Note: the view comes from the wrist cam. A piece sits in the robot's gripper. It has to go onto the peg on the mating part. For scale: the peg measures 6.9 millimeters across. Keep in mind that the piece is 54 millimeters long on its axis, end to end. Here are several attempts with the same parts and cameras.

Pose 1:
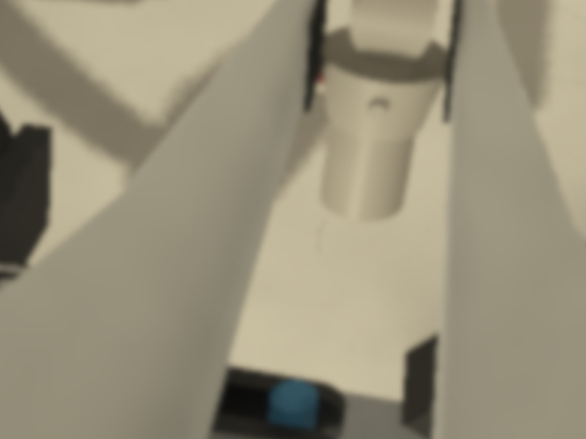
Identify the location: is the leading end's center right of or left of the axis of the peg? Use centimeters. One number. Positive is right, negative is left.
0.7
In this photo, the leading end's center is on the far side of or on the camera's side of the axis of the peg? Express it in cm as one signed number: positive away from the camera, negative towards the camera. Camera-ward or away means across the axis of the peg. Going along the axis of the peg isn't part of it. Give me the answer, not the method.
0.1
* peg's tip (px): [295, 389]

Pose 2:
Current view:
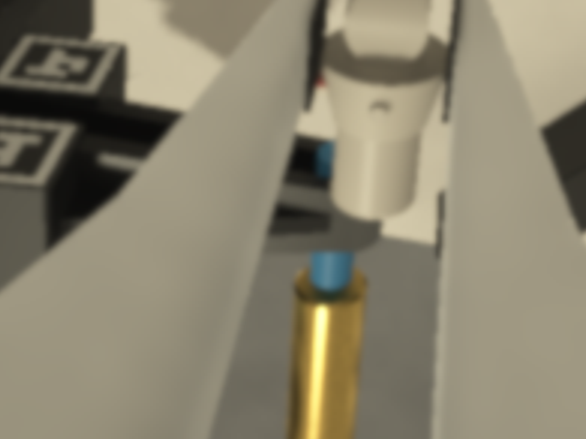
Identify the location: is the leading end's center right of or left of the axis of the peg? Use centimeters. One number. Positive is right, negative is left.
0.5
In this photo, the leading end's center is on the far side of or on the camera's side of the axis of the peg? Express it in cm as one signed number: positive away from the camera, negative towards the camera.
-1.6
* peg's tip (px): [340, 146]

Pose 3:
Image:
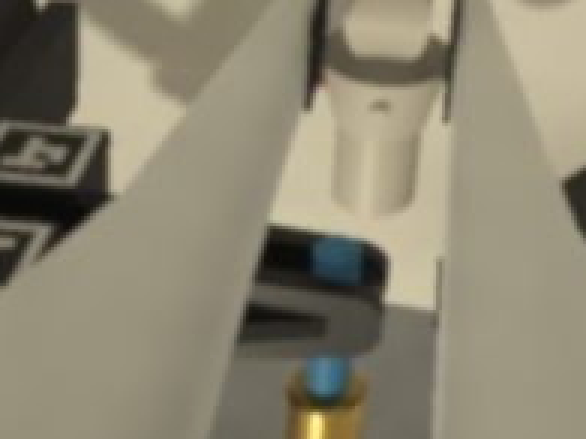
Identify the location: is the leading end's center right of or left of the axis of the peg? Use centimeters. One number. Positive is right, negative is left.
0.4
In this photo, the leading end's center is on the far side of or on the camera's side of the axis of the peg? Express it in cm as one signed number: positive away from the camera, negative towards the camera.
0.1
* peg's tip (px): [337, 242]
